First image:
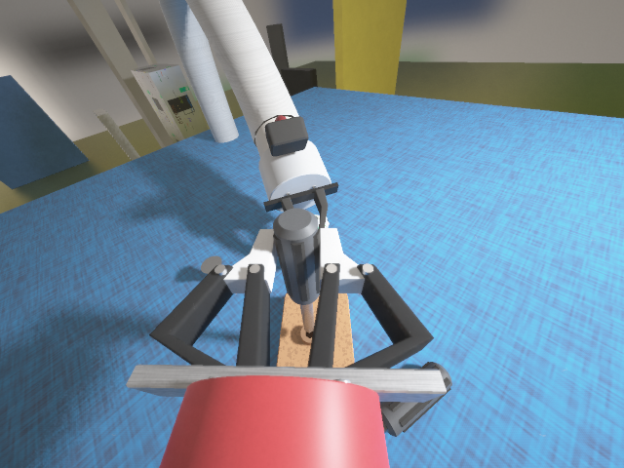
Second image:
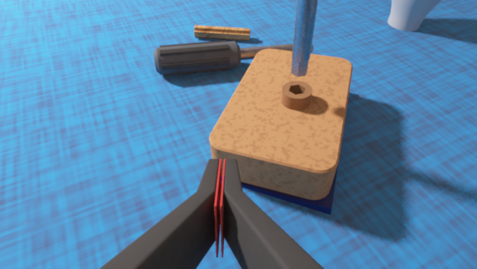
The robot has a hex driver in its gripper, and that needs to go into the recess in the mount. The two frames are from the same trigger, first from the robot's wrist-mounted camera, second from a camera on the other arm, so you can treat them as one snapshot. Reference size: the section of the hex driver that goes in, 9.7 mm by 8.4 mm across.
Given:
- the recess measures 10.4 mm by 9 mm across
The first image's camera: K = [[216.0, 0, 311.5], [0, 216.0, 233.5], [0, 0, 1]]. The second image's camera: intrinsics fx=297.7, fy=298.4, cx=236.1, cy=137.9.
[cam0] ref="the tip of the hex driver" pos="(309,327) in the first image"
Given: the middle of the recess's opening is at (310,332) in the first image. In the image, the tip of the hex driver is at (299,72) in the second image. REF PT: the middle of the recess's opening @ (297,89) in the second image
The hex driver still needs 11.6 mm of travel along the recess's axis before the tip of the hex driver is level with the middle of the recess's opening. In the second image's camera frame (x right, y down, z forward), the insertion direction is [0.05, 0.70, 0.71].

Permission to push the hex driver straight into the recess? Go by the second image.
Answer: Yes. It's lined up and straight, so push it straight in.
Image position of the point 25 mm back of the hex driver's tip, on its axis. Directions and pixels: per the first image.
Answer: (307,316)
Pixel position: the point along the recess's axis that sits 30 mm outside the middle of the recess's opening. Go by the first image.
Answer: (308,319)
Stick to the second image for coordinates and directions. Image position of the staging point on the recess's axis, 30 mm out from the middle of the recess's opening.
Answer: (302,42)
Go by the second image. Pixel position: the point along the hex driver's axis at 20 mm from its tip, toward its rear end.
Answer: (302,39)
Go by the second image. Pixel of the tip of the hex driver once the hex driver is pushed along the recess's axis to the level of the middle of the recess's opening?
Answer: (297,89)
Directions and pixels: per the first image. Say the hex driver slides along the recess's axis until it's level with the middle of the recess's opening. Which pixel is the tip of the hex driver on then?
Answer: (310,332)
